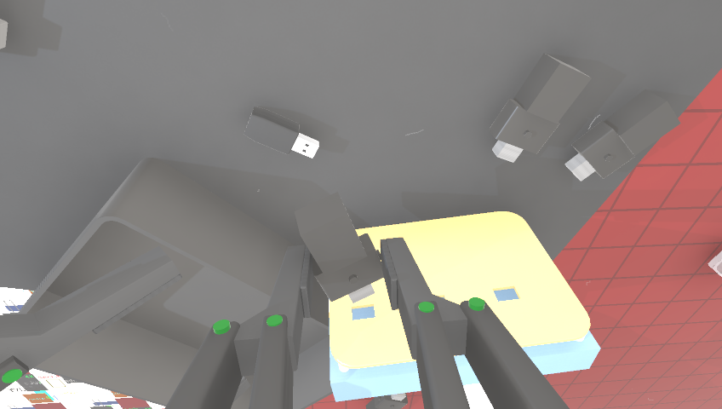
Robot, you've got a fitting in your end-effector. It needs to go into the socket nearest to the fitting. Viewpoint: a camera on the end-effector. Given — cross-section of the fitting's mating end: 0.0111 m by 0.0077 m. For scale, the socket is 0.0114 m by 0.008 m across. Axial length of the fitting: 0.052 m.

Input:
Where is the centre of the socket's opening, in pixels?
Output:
(363, 311)

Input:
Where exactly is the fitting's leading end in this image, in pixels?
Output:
(361, 292)

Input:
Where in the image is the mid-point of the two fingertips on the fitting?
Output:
(346, 255)

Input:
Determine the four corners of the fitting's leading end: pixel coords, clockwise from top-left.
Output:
(349, 291), (369, 282), (374, 293), (353, 303)

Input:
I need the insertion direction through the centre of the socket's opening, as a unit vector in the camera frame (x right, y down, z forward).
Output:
[0.09, 0.78, 0.62]

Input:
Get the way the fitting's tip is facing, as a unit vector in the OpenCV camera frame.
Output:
[0.31, 0.73, 0.61]

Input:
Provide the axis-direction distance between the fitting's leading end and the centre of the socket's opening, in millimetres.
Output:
17.7 mm

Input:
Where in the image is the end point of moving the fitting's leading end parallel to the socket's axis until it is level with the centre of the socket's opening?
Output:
(365, 315)

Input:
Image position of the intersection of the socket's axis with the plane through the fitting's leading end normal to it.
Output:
(359, 289)

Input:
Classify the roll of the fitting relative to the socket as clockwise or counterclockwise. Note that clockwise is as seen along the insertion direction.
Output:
Counterclockwise

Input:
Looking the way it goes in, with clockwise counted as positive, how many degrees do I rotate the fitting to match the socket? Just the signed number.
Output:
+12

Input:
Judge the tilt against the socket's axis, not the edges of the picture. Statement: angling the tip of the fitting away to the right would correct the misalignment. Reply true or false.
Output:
false

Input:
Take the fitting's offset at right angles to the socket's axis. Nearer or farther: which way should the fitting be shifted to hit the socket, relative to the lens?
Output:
Farther

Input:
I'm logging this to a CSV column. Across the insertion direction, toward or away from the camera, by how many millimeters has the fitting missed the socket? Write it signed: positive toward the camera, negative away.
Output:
2.0

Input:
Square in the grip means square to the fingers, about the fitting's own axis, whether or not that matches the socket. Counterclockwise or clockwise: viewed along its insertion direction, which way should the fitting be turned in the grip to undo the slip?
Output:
It should be turned clockwise in the grip.
